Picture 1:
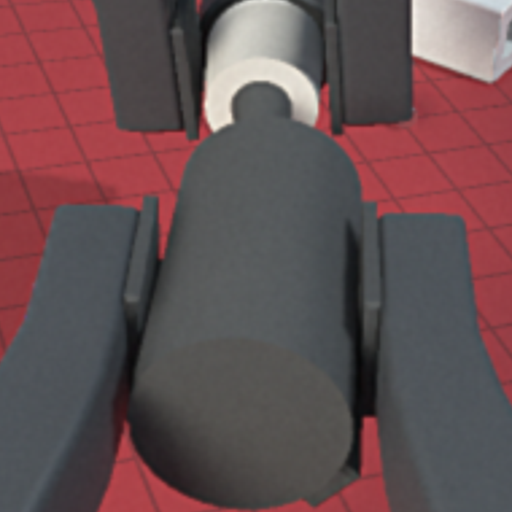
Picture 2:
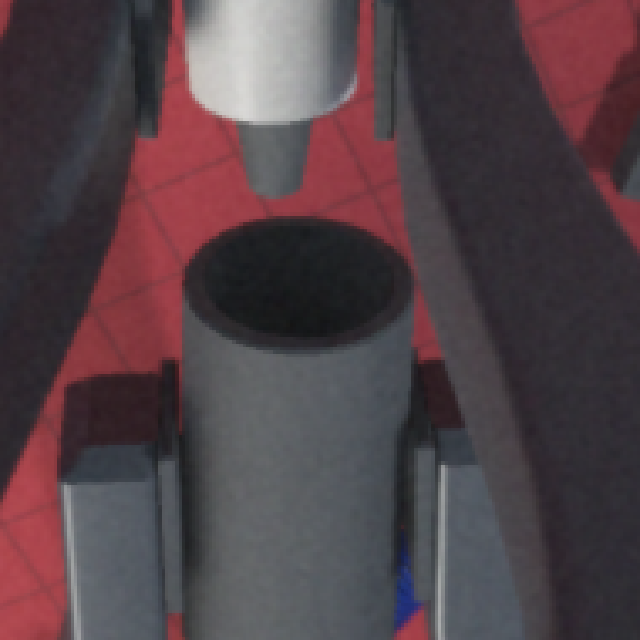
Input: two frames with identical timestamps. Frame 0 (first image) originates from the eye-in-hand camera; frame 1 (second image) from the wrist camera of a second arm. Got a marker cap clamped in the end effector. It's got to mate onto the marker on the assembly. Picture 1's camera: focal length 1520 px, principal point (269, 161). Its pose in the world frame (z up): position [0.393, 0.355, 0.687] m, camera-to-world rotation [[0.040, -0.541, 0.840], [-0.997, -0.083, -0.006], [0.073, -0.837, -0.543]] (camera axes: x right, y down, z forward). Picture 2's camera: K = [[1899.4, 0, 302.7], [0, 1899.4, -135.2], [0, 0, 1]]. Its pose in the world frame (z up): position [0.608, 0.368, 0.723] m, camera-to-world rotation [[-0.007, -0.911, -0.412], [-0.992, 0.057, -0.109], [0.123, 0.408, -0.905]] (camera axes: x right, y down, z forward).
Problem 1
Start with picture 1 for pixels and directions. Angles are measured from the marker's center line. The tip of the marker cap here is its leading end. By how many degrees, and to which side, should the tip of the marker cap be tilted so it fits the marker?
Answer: 2.3° to the left
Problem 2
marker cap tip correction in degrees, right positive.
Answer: -2.3
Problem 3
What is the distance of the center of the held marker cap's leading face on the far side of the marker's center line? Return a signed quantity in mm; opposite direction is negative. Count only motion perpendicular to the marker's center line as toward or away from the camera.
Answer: 0
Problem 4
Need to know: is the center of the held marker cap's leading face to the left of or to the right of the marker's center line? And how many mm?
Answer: right, 2 mm
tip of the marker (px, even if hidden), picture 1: (258, 150)
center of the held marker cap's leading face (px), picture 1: (271, 193)
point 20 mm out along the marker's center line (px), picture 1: (249, 262)
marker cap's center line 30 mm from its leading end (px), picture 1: (244, 390)
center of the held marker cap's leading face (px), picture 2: (299, 278)
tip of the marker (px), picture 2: (275, 183)
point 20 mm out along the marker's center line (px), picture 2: (280, 396)
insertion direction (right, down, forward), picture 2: [-0.01, -0.92, -0.39]
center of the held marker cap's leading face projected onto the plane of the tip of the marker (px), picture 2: (297, 184)
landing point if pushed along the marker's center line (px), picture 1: (274, 149)
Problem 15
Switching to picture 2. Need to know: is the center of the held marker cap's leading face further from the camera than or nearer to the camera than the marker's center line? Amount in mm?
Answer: 0 mm
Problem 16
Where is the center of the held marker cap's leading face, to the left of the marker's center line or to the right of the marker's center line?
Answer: right
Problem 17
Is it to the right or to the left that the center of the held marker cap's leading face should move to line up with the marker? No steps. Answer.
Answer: left
